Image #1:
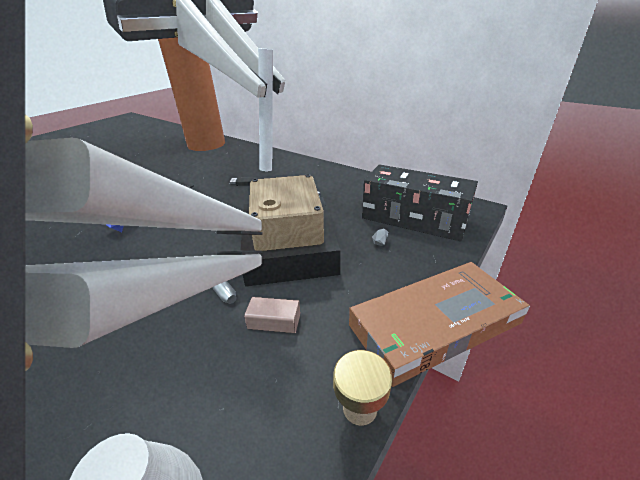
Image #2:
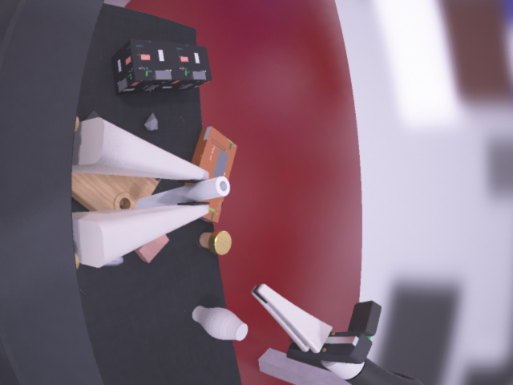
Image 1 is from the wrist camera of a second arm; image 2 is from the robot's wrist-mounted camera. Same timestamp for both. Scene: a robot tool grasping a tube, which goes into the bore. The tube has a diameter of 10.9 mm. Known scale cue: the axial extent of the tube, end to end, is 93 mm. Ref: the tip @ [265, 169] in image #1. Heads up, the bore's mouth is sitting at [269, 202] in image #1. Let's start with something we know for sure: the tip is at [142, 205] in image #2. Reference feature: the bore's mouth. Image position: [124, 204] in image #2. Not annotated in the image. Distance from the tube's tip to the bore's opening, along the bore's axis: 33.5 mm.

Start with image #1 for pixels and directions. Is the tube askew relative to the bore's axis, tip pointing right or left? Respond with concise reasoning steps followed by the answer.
Tip at [265, 169]
50 mm back along its center line: [265, 109]
If it were straight, that would be at [258, 110]
The difference has a component of 7.5 px right
At about 1.25 px/mm, that's 7.5 / 1.25 = 6.0 mm
Its rear end leans asin(6.0 / 50) = 7° that way, so its tip points left
So: Left
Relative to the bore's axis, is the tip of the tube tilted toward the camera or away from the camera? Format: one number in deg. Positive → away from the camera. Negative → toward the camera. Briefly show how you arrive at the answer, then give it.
If it were straight, the tube would be seen about 67° from end-on
It's seen about 72° from end-on
Its rear end leans 72 - 67 = 5° away from the camera, so its tip points toward the camera
So: -5
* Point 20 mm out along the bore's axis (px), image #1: [266, 183]
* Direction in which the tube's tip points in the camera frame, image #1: [-0.08, 0.87, 0.49]
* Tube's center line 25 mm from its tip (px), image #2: [157, 201]
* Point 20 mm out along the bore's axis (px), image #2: [134, 205]
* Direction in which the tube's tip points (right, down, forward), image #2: [-0.80, 0.15, 0.58]
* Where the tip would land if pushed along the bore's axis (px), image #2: [125, 203]
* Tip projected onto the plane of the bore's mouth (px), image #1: [270, 202]
